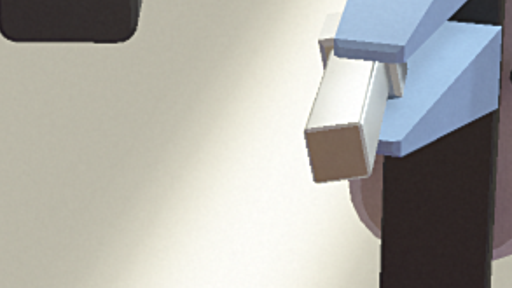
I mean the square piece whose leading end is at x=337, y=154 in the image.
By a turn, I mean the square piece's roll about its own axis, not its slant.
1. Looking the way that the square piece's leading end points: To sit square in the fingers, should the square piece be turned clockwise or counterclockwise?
counterclockwise

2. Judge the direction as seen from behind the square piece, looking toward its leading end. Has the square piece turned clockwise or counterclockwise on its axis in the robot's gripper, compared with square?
clockwise
